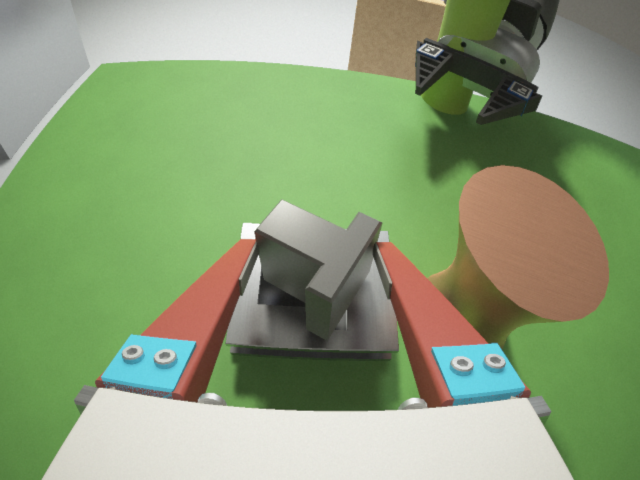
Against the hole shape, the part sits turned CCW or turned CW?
CW

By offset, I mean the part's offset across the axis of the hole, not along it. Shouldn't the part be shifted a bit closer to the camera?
Yes

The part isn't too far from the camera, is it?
Yes, it is.

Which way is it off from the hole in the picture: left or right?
Right

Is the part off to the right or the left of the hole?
It's off to the right.

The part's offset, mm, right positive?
4.0 mm

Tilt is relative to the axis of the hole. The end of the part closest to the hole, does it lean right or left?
It leans right.

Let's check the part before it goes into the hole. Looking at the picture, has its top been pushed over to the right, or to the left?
Left
